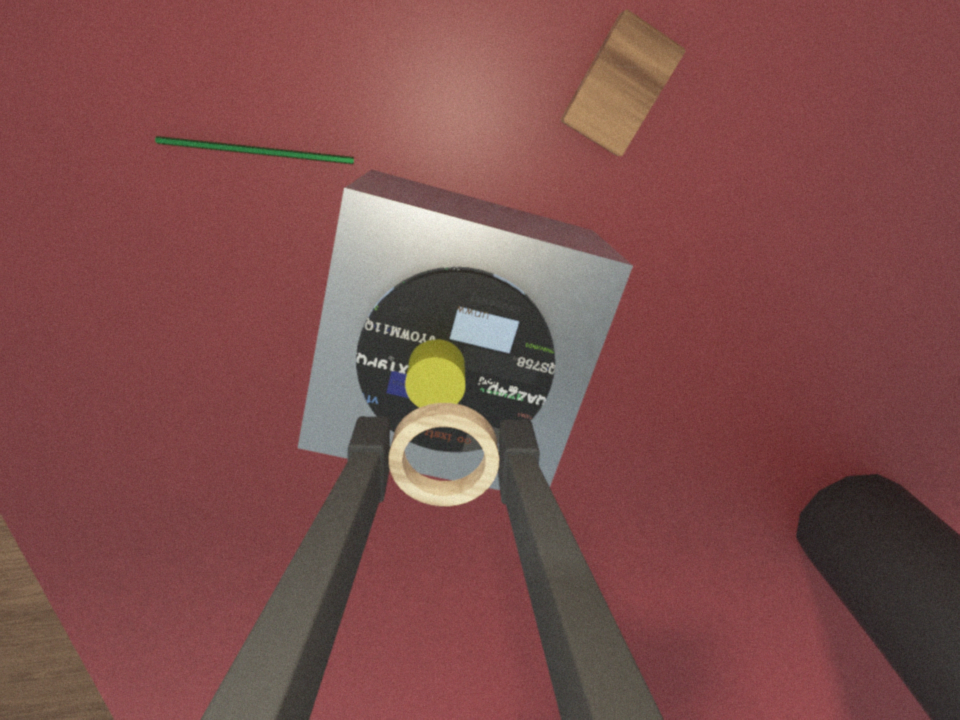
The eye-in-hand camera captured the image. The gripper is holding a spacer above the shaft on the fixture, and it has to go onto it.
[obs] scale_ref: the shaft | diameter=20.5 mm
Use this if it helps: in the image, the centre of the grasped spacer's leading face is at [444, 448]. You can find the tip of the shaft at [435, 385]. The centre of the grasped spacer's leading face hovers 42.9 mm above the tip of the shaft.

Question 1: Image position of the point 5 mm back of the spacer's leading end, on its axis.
[444, 458]
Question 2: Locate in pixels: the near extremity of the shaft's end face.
[436, 357]
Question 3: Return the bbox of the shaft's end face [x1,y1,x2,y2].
[405, 357, 465, 411]
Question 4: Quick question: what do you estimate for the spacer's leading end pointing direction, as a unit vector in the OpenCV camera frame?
[-0.02, -0.43, 0.90]
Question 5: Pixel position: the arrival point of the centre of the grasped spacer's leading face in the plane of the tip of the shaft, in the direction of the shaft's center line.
[447, 382]
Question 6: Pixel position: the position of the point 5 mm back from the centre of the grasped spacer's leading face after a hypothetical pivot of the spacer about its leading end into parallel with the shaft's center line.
[444, 458]
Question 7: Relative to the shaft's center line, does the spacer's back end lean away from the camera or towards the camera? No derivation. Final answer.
Away
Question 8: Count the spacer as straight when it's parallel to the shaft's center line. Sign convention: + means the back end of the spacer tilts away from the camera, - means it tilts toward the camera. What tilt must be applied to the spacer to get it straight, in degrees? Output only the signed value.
-3
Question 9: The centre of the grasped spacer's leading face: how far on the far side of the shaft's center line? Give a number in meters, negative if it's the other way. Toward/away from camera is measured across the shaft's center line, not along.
-0.0013
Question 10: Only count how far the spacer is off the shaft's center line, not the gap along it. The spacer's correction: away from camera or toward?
Away from the camera.
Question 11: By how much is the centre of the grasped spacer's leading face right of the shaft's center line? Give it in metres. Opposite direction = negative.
0.0040
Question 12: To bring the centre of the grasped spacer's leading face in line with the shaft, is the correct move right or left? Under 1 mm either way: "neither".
Left
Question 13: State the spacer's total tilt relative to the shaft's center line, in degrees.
3
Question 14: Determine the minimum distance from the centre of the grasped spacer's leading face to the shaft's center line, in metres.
0.0042
